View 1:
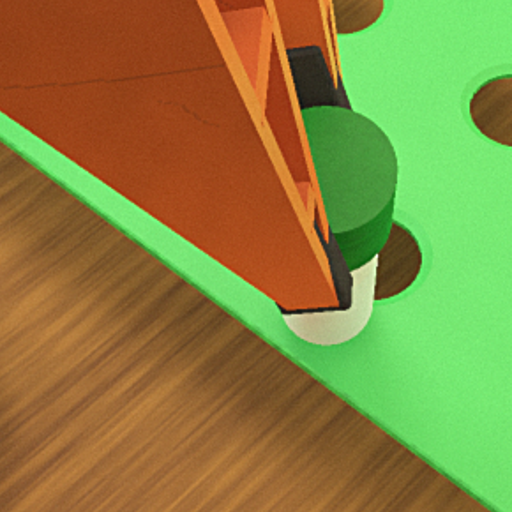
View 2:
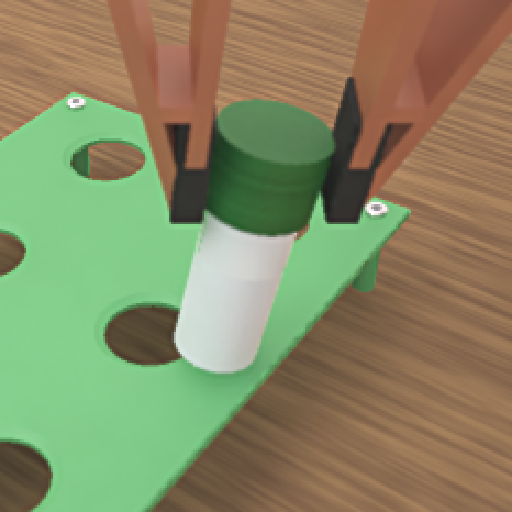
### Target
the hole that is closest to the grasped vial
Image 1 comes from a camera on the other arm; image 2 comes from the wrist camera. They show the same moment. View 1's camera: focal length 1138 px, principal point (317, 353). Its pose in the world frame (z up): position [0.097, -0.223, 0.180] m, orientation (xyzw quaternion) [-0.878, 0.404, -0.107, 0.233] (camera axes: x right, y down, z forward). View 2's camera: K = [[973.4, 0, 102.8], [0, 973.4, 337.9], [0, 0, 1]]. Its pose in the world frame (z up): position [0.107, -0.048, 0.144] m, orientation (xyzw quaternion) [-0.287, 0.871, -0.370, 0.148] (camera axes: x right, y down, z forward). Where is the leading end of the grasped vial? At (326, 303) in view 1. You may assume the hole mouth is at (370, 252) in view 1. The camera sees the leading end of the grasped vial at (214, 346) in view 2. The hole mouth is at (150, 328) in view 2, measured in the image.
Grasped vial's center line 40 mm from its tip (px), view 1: (326, 188)
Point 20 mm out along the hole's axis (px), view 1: (375, 178)
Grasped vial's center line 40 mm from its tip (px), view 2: (267, 160)
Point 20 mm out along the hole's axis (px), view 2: (149, 244)
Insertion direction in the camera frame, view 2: [0.05, 0.73, 0.68]
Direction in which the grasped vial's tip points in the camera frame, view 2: [-0.13, 0.72, 0.68]
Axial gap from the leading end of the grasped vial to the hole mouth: 1.3 mm
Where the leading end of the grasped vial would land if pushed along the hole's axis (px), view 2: (214, 352)
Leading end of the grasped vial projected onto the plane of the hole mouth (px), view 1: (326, 308)
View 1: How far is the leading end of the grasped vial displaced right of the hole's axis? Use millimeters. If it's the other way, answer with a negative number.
-6.9
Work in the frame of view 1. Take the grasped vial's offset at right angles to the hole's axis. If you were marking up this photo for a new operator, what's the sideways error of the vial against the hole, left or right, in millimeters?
Left, 6.9 mm
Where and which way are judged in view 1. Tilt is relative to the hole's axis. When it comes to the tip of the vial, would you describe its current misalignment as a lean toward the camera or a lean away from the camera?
Away
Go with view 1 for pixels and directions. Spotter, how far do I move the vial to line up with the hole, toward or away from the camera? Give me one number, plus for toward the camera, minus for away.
-11.4 mm
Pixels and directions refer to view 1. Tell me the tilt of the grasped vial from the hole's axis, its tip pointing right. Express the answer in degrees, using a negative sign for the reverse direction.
0
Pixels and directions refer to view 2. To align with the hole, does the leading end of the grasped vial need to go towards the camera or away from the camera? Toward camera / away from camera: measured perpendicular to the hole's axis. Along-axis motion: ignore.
Away
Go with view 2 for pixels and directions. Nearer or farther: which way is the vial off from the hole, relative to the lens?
Nearer
